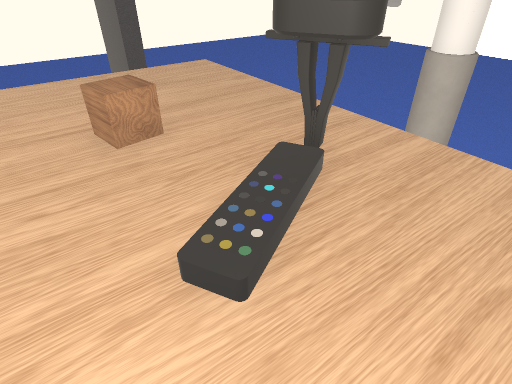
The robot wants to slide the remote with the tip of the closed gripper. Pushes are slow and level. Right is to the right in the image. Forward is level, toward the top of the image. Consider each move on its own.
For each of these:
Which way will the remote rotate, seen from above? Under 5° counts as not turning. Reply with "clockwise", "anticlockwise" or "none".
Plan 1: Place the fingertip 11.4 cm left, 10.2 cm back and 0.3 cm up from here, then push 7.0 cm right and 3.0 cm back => anticlockwise
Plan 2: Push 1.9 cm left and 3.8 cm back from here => none
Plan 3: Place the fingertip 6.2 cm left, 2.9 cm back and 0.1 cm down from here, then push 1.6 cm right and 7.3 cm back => clockwise
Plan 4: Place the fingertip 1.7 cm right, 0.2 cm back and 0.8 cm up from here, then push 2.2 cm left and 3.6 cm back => none
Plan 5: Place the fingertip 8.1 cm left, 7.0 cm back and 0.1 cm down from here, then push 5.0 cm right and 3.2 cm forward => clockwise
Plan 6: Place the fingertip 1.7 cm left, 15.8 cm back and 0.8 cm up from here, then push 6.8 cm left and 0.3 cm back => clockwise
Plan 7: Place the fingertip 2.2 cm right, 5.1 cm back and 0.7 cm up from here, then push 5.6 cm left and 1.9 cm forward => anticlockwise
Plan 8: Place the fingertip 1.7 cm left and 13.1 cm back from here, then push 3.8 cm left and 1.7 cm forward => clockwise
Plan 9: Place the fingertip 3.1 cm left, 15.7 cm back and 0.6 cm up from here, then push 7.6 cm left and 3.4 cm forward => clockwise
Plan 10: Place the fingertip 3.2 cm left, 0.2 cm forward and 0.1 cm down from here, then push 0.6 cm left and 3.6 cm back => none
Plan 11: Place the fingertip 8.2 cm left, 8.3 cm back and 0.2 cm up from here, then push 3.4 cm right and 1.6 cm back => none
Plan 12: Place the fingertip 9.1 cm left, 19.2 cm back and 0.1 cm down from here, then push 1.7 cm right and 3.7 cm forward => none
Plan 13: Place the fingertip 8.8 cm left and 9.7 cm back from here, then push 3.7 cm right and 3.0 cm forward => clockwise
